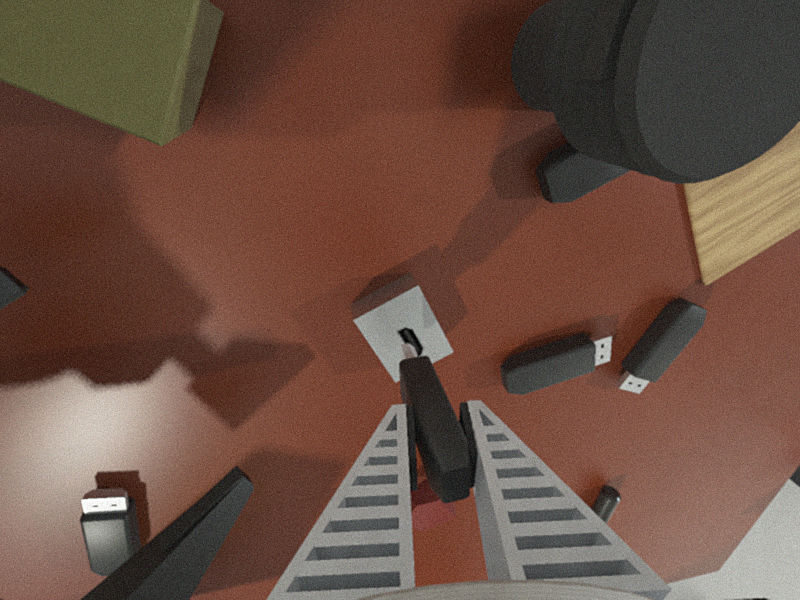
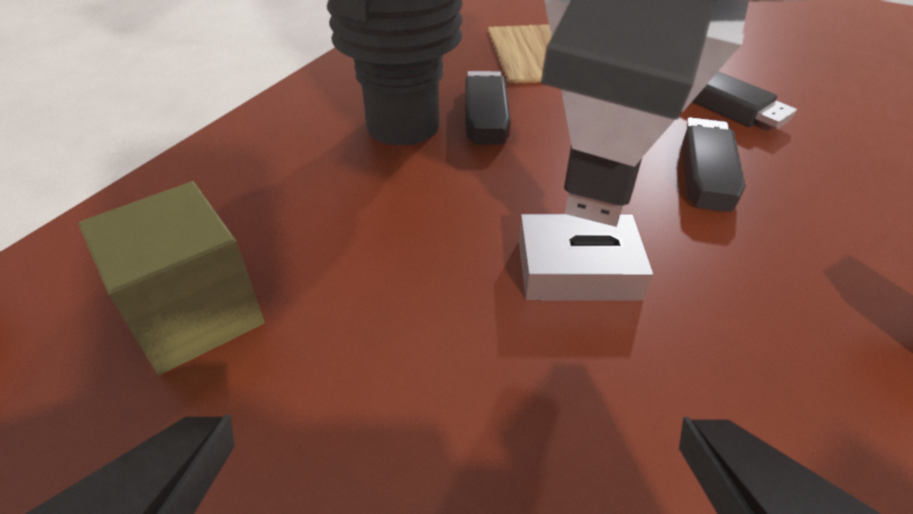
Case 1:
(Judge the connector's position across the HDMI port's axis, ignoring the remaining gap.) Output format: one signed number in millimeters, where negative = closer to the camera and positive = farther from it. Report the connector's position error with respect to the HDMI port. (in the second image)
-4

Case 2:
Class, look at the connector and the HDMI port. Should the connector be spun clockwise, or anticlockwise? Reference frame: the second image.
anticlockwise

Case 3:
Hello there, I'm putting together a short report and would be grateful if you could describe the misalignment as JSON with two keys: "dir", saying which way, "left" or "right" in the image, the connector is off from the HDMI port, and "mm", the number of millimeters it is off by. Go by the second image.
{"dir": "left", "mm": 2}
